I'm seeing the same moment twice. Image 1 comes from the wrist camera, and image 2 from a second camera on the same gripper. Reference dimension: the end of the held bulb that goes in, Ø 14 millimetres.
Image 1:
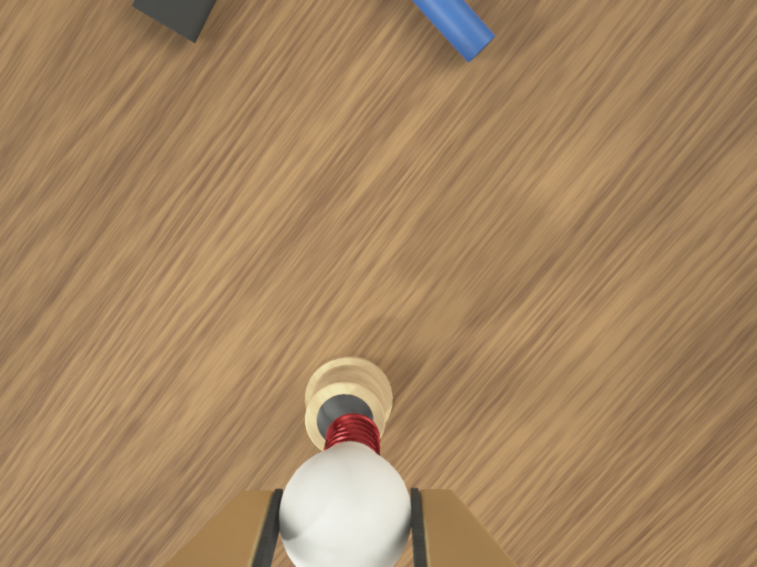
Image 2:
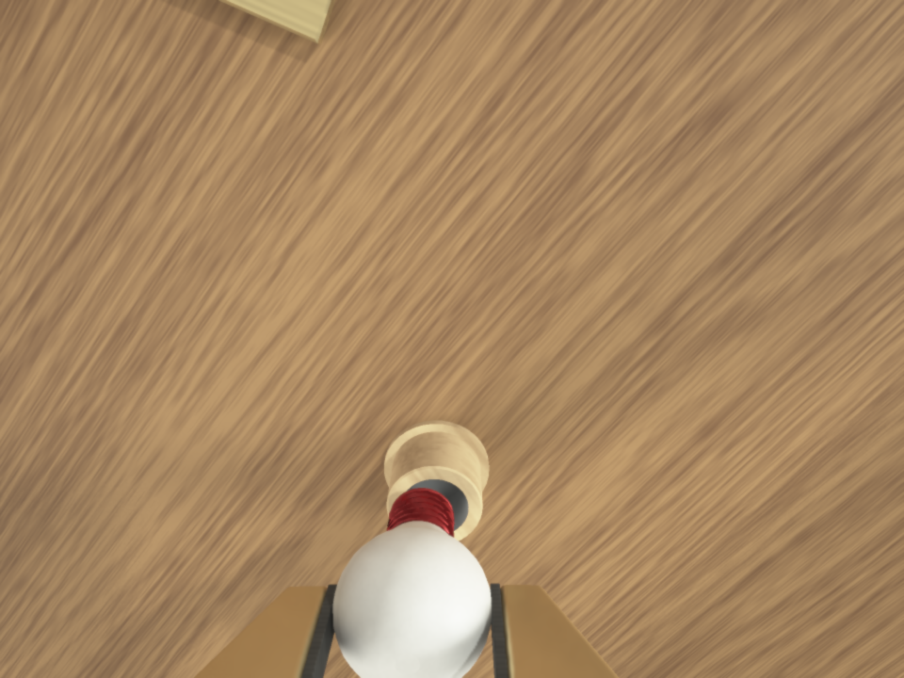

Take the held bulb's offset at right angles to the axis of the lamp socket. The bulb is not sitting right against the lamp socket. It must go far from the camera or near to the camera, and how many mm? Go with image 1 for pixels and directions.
Near to the camera, by 1.5 mm.
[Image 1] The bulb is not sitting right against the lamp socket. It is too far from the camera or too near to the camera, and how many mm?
Too far from the camera, by 1.5 mm.
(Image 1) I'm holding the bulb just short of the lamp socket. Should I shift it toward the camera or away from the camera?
I should shift it toward the camera.
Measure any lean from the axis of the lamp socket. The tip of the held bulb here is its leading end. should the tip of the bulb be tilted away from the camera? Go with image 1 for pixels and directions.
yes
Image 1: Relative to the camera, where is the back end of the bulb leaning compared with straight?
Away from the camera
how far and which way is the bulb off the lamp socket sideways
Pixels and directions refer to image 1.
2.7 mm right
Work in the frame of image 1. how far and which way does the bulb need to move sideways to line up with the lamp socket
2.7 mm left
